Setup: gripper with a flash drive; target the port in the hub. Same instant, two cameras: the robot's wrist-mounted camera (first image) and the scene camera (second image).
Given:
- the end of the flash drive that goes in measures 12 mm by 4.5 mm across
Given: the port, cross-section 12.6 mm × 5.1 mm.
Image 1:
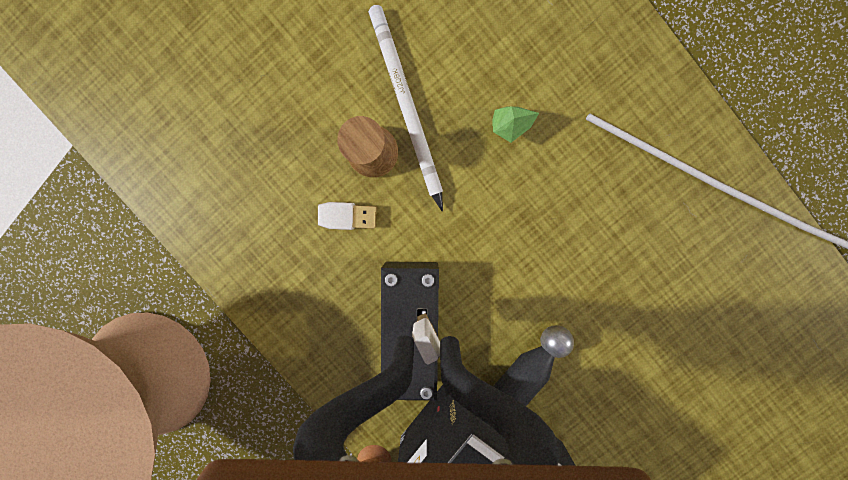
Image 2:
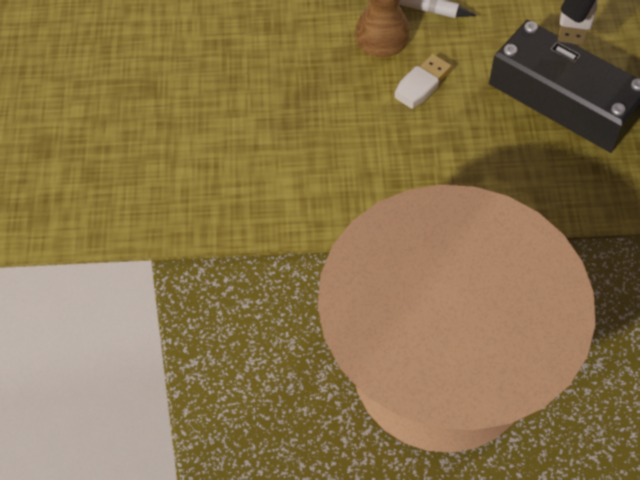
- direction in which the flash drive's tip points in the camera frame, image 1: [0.01, -0.09, 1.00]
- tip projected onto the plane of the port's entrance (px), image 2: [568, 48]
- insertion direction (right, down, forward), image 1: [0.01, -0.09, 1.00]
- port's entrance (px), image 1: [422, 321]
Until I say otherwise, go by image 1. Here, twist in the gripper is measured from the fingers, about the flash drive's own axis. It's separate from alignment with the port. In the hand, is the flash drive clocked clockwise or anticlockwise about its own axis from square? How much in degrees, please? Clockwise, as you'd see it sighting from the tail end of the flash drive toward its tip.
27 deg anticlockwise
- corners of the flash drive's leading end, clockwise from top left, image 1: [417, 316], [425, 312], [436, 334], [428, 337]
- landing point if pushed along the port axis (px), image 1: [427, 321]
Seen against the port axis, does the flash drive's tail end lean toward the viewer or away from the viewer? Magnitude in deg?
0 deg
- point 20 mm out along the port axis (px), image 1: [421, 335]
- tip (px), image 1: [426, 325]
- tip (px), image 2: [570, 39]
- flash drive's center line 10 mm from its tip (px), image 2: [574, 25]
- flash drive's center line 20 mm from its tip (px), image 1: [426, 340]
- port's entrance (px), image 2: [565, 52]
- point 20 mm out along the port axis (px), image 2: [573, 23]
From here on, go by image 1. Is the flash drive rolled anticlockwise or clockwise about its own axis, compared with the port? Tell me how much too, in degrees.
27 deg anticlockwise
